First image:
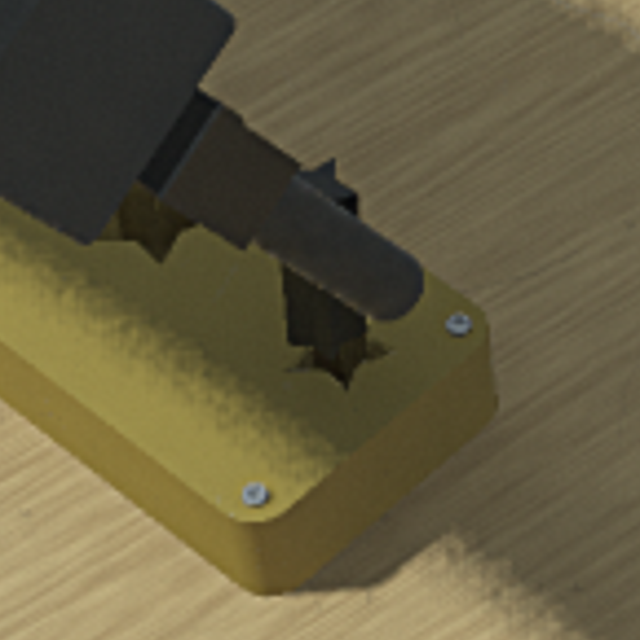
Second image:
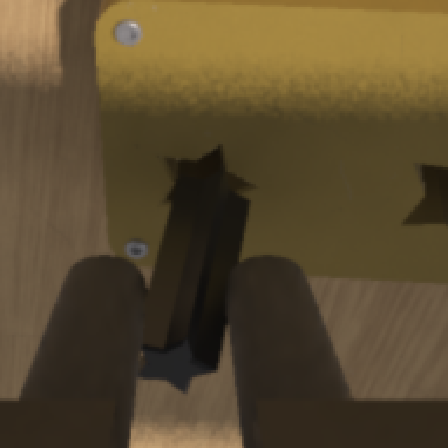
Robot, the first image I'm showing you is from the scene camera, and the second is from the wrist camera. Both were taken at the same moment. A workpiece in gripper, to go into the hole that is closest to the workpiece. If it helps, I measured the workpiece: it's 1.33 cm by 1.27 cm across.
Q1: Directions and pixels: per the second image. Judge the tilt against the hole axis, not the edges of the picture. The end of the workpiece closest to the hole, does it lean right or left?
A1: It leans right.

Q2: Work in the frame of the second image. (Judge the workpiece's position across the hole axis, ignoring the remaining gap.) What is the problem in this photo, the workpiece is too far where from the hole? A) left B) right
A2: B

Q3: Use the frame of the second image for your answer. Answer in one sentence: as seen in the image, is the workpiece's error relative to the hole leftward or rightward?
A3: Its error is rightward.

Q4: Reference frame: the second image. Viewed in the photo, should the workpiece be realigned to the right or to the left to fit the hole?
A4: Left
